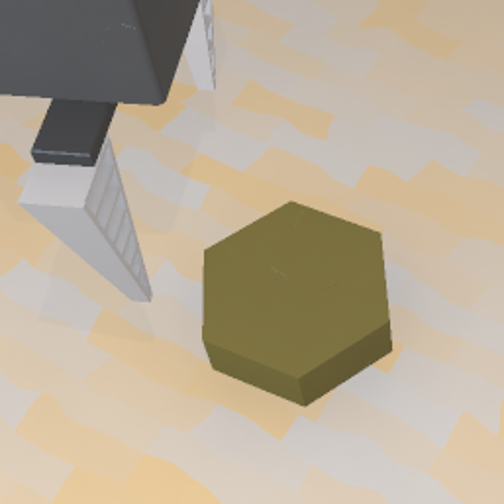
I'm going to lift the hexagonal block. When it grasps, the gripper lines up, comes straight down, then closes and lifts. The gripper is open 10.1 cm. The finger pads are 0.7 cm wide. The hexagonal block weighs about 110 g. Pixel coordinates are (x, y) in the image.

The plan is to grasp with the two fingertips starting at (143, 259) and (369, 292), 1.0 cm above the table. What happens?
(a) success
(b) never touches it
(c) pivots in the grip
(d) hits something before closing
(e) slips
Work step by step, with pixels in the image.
Way in: a finger hits the hexagonal block at (368, 267).
Answer: d
